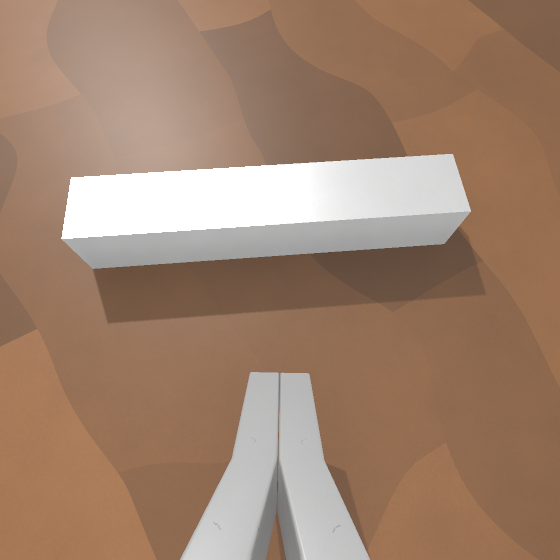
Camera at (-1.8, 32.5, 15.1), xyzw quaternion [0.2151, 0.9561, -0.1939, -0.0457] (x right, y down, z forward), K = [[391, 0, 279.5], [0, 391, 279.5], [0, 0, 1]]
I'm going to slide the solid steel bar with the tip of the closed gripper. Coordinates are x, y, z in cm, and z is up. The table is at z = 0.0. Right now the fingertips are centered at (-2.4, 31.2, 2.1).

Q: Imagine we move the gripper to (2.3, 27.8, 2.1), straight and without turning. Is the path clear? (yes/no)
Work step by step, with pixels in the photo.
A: Path of the gripper's tip: (279, 399) to (106, 363)
Height above the table: 2.1 cm to 2.1 cm
Nothing is in the way.
Answer: yes

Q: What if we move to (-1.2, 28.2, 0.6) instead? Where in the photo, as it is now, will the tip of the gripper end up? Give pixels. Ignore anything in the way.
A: (217, 342)

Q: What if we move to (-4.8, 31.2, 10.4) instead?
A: (442, 252)

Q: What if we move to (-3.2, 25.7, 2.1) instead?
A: (234, 250)
